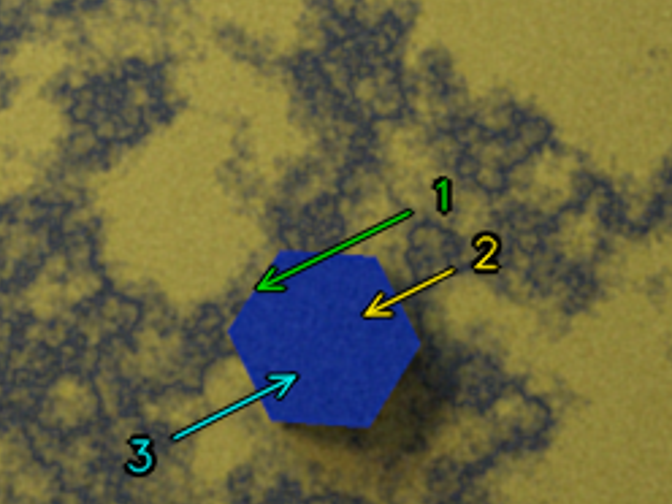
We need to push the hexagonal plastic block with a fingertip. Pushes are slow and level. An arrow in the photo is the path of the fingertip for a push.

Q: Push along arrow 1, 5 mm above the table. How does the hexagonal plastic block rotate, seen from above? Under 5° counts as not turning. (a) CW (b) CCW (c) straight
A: b
